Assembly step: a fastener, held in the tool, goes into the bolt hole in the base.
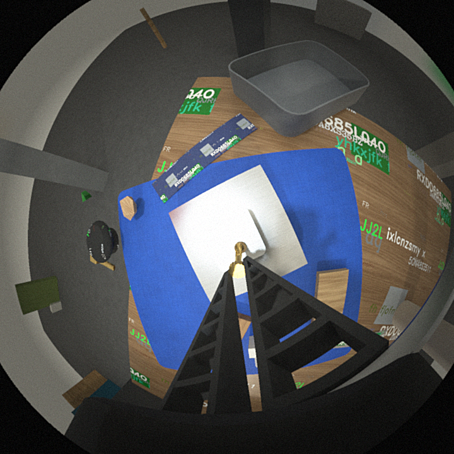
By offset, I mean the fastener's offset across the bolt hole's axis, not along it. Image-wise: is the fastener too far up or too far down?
Too far up
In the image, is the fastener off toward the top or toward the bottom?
Top
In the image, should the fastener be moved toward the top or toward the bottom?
Bottom
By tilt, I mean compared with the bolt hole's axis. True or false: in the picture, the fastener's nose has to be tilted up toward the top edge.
False
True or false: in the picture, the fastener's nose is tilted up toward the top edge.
True
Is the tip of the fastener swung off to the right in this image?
No.
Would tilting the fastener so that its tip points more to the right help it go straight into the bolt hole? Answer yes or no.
yes
